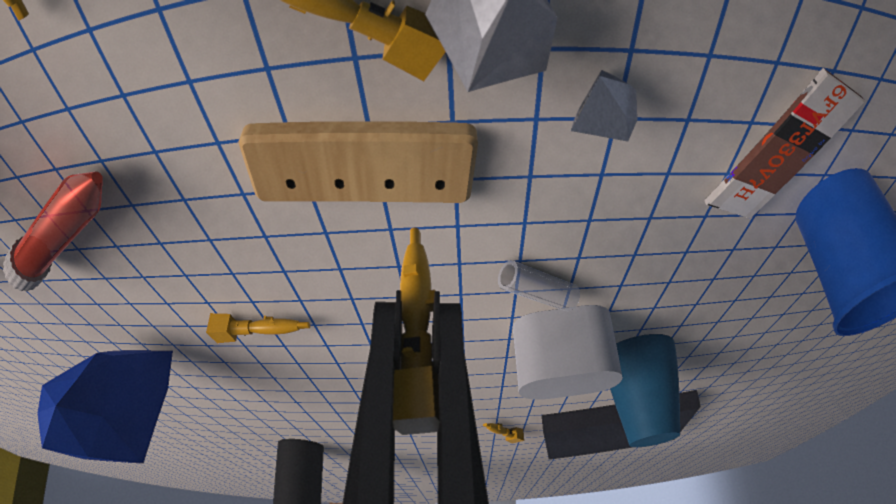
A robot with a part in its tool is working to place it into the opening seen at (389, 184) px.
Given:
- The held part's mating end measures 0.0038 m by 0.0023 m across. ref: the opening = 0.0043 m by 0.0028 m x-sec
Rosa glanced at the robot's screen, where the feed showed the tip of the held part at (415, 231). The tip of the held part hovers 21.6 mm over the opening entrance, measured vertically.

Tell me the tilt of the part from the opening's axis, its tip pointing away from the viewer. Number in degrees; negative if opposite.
0
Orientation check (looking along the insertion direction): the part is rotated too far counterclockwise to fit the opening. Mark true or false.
True
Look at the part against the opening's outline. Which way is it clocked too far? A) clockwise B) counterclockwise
B
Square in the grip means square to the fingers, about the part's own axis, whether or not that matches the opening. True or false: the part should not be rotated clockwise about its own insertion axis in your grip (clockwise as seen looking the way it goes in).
False
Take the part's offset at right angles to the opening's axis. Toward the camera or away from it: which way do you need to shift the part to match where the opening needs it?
Away
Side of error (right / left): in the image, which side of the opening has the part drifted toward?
Right
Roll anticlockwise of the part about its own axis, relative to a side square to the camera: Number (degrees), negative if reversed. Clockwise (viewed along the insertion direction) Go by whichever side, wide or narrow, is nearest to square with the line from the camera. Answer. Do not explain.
17
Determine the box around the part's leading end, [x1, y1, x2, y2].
[410, 227, 421, 236]
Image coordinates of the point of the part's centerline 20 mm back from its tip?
(415, 301)
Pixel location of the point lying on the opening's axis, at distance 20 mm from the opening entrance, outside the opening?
(385, 240)
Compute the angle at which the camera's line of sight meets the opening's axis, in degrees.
47
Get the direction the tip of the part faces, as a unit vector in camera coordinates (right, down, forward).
[-0.04, -0.81, 0.58]
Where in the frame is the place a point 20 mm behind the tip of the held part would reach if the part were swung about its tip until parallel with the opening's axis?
(414, 301)
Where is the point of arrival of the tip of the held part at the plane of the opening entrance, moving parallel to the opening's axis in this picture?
(416, 170)
